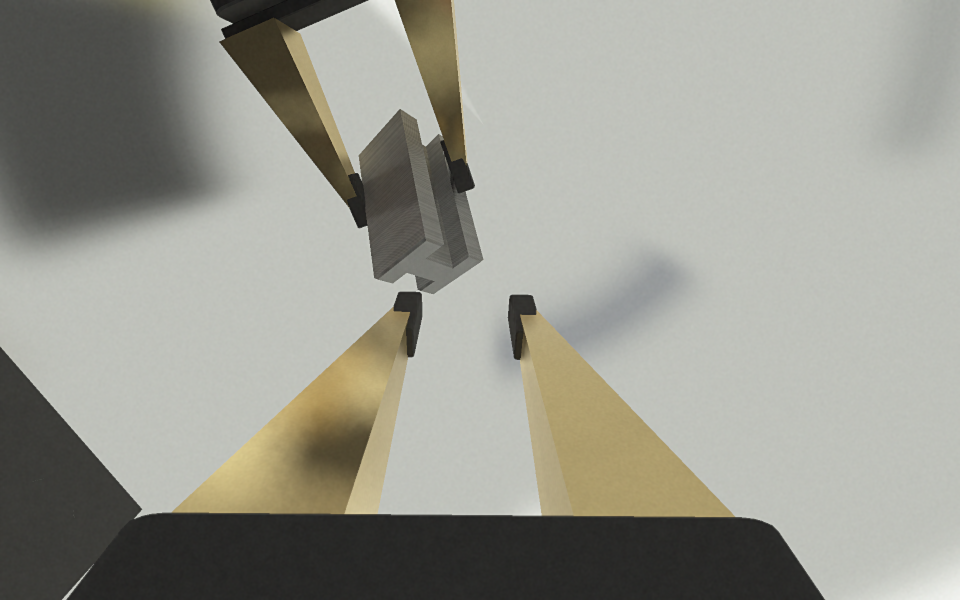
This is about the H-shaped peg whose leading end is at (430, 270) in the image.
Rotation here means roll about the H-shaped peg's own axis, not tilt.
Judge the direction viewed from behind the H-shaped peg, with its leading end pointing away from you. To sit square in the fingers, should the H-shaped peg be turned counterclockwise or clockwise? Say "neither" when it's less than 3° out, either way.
counterclockwise

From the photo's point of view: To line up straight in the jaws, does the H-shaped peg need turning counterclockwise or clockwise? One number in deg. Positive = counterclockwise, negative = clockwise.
-29

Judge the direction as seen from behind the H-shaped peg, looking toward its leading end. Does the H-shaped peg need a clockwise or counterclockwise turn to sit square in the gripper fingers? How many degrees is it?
29° counterclockwise
